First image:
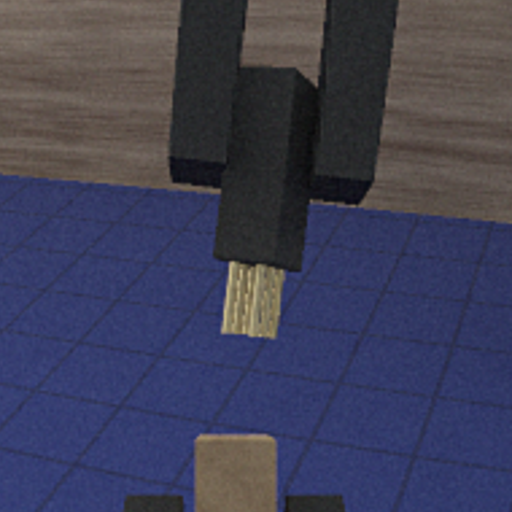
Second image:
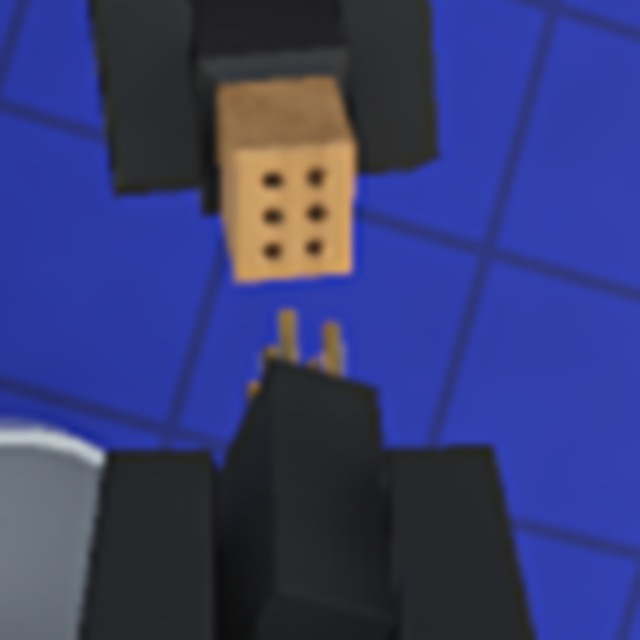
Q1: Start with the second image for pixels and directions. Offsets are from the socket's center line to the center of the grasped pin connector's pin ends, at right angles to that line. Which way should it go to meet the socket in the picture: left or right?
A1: Right
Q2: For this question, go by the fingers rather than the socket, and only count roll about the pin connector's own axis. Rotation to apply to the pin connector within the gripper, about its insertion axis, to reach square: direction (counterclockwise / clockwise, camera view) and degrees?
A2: counterclockwise, 21°
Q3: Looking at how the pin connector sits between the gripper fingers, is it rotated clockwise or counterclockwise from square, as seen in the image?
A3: Clockwise
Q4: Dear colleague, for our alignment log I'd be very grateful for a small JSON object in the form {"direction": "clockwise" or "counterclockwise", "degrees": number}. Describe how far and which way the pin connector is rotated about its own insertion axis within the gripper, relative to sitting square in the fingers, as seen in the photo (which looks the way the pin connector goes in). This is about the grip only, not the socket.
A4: {"direction": "clockwise", "degrees": 21}
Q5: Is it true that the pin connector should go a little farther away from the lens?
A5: No
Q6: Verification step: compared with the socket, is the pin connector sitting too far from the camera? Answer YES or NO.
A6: YES
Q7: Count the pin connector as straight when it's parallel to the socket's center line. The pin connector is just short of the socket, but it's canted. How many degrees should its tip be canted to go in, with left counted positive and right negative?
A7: +6°
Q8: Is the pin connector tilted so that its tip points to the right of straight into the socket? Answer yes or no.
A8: yes
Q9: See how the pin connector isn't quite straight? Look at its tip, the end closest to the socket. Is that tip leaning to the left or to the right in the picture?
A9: Right
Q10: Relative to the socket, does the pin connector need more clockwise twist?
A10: No.
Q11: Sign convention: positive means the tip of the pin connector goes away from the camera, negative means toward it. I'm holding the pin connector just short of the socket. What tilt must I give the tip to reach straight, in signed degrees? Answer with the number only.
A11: -7
